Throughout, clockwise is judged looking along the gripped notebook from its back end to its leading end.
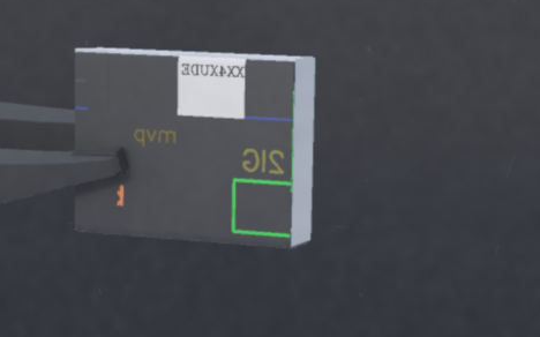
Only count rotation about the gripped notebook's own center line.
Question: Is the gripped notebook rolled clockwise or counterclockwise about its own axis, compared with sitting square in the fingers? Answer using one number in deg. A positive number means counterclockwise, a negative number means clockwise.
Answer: 17

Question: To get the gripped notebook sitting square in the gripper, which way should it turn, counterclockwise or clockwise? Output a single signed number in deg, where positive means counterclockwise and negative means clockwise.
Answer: -17
